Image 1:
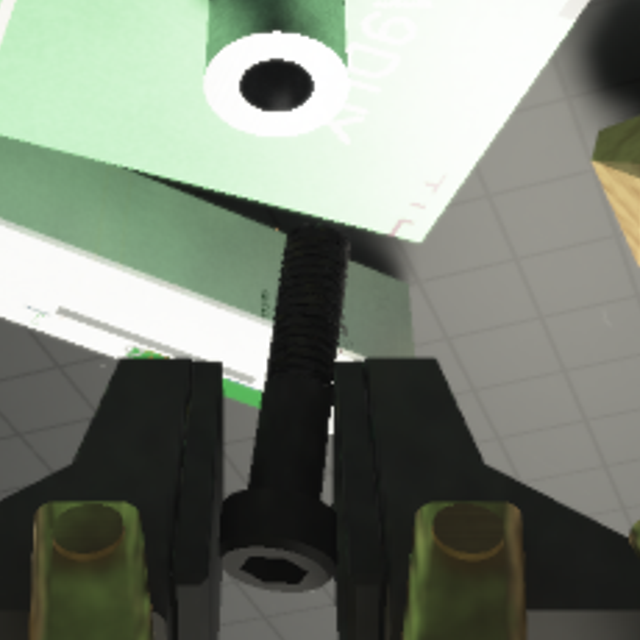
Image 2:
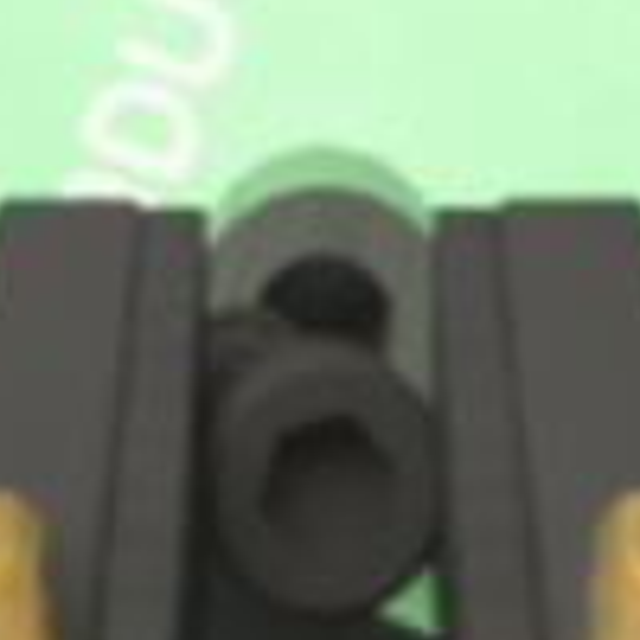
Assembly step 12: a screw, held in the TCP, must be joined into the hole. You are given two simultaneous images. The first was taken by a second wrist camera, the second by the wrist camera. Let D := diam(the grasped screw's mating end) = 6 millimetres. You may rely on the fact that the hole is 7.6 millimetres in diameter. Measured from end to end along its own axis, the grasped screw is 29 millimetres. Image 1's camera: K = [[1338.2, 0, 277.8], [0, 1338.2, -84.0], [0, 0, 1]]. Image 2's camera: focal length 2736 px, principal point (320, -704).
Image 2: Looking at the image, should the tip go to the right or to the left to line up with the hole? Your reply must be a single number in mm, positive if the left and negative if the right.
-3.8
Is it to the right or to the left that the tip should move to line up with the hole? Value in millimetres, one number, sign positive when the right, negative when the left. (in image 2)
3.8
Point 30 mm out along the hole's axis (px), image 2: (323, 501)
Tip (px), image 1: (318, 241)
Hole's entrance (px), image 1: (276, 86)
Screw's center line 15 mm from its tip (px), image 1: (297, 397)
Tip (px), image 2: (242, 369)
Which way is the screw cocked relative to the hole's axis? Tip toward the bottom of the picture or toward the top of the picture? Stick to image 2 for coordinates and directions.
Down
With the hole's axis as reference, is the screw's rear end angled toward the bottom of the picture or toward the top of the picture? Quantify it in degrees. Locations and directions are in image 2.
6 degrees up
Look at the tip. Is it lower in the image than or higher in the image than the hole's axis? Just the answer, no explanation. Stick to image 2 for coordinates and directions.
Higher
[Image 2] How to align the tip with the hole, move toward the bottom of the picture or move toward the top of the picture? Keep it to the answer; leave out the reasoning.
Down
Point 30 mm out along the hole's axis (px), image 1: (276, 345)
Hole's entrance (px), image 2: (323, 327)
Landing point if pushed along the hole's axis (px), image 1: (313, 101)
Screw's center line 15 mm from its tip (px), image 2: (281, 423)
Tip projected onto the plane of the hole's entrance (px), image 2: (251, 283)
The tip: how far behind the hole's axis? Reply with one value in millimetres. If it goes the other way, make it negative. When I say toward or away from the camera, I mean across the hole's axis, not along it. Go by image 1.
2.3
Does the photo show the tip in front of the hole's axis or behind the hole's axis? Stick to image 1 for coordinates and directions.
Behind
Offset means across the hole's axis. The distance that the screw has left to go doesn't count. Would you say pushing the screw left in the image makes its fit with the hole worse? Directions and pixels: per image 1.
No
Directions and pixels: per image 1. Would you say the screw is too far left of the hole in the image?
No
